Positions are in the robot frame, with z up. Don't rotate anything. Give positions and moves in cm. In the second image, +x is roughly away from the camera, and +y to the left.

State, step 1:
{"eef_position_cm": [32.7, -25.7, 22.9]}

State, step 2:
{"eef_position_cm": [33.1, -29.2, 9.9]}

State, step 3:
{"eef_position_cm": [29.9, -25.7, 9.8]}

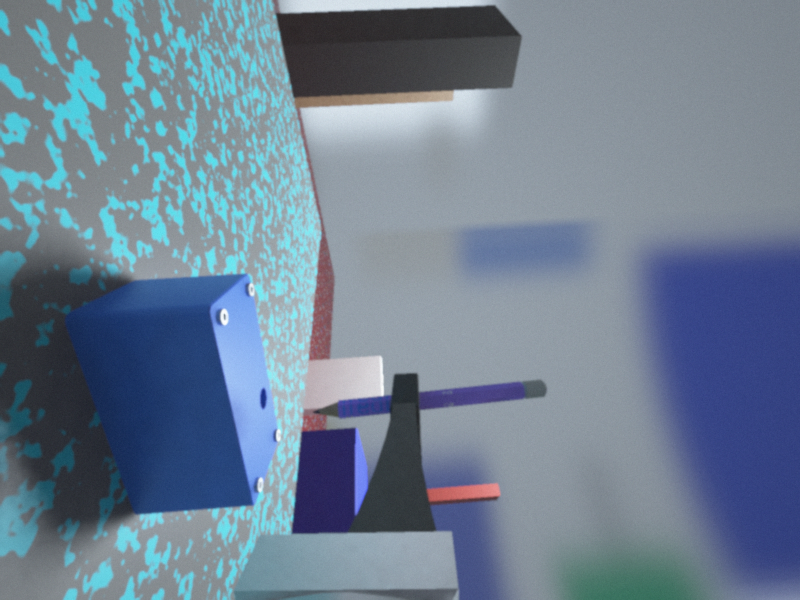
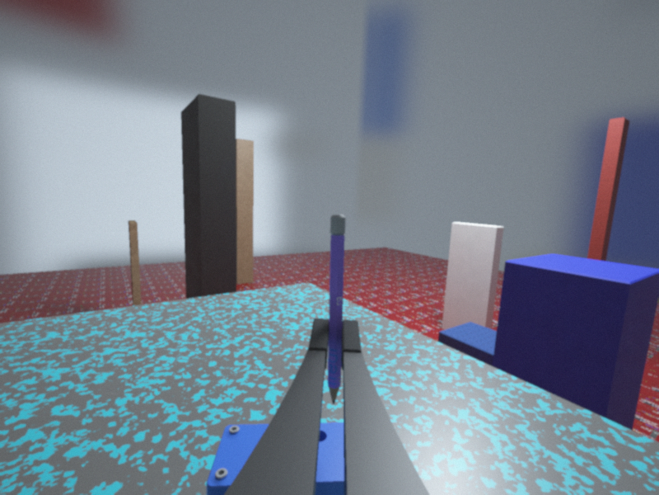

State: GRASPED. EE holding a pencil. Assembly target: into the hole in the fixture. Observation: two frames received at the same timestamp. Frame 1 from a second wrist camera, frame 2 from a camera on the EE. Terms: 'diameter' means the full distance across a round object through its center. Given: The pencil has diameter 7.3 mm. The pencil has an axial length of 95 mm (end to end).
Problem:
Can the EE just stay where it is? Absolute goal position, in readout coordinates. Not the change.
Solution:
[29.9, -25.7, 9.8]
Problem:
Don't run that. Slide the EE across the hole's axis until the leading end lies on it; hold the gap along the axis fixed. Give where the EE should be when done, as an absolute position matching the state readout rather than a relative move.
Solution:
[30.1, -25.0, 9.8]
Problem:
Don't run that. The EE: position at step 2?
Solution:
[33.1, -29.2, 9.9]
